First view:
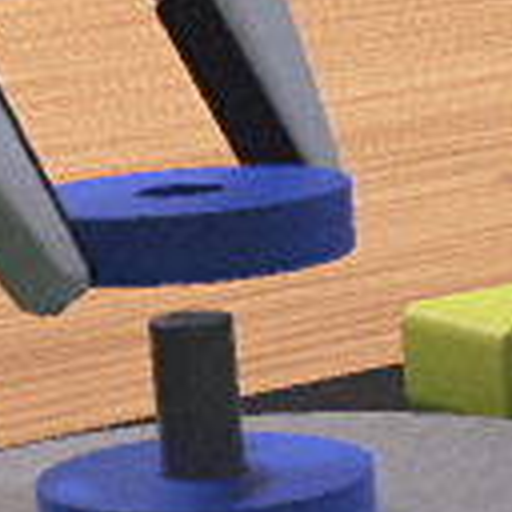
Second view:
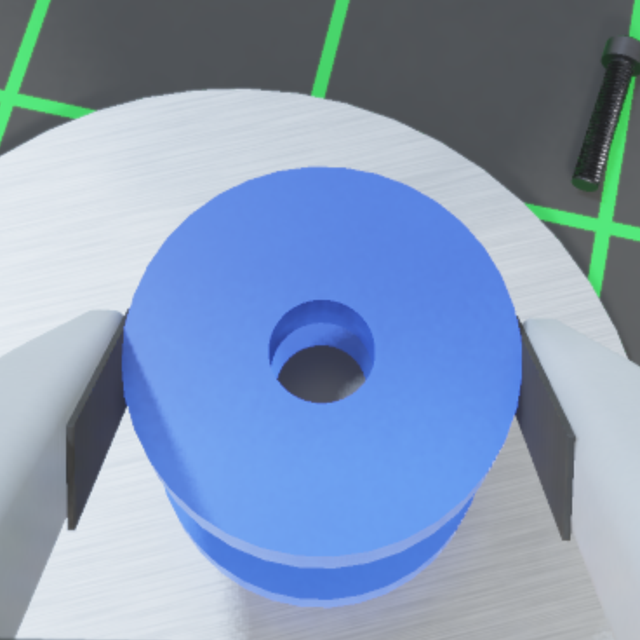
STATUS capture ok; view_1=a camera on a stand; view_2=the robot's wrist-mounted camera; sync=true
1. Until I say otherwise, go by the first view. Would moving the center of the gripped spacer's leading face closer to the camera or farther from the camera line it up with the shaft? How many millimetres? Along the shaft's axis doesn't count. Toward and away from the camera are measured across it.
0.1 mm farther

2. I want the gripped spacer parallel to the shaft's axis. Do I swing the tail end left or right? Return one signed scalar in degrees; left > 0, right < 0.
0.3
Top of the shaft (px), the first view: [190, 317]
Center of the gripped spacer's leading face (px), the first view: [184, 257]
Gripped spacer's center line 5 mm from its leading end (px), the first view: [181, 216]
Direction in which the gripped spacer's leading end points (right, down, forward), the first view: [0.09, 0.99, 0.06]
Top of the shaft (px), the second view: [321, 389]
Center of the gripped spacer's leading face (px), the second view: [321, 372]
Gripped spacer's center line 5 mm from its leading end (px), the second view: [321, 359]
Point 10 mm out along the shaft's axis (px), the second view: [321, 365]
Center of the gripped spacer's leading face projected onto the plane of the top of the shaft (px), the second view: [321, 389]
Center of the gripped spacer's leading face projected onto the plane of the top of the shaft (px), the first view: [190, 318]
